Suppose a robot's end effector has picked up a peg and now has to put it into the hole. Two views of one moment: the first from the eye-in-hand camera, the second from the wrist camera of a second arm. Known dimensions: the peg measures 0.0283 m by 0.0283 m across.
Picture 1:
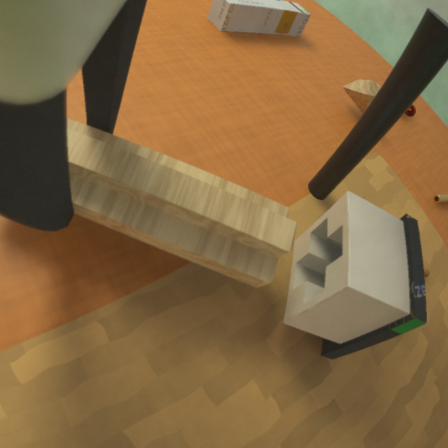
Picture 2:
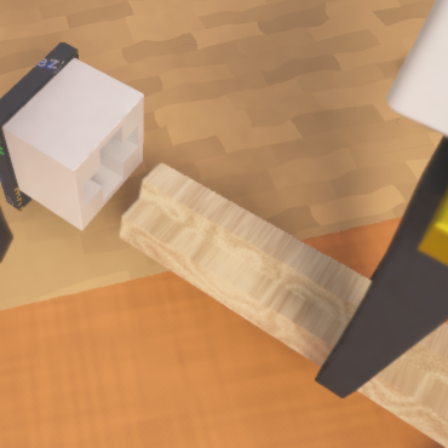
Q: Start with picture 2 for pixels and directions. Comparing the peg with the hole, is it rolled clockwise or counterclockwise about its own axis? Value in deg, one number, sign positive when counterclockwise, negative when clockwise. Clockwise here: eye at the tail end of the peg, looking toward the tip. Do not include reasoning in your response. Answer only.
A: -13

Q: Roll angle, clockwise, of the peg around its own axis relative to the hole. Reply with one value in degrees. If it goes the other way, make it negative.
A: 13

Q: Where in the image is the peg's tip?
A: [143, 200]

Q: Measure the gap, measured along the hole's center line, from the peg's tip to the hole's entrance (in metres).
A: 0.0139

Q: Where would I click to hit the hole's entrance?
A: [112, 165]

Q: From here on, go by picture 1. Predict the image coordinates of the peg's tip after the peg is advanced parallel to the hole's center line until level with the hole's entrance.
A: [307, 262]

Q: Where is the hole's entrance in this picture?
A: [317, 259]

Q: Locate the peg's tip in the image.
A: [275, 248]

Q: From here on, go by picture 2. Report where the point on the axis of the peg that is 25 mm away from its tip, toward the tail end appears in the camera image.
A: [209, 240]

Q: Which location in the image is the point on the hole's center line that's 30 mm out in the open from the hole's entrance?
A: [190, 211]

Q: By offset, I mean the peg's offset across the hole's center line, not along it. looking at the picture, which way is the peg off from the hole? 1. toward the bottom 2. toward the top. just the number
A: 1

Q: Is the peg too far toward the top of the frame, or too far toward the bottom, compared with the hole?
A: Too far toward the bottom

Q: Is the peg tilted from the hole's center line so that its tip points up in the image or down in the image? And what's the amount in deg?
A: 0°

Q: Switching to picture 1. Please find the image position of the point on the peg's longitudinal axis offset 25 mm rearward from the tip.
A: [213, 222]

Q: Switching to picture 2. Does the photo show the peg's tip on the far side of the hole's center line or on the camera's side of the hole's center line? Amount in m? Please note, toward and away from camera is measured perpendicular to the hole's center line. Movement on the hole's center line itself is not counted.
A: 0.0048 m to the far side

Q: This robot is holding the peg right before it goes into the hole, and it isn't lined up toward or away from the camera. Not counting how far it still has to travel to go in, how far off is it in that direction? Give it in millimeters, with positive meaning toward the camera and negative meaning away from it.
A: -4.8 mm

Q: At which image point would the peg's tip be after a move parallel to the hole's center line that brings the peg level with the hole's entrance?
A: [109, 179]

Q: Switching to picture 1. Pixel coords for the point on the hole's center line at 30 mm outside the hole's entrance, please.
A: [243, 227]

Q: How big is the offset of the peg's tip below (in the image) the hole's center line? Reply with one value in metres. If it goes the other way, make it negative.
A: 0.0023

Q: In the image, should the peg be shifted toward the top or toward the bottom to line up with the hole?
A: Toward the top
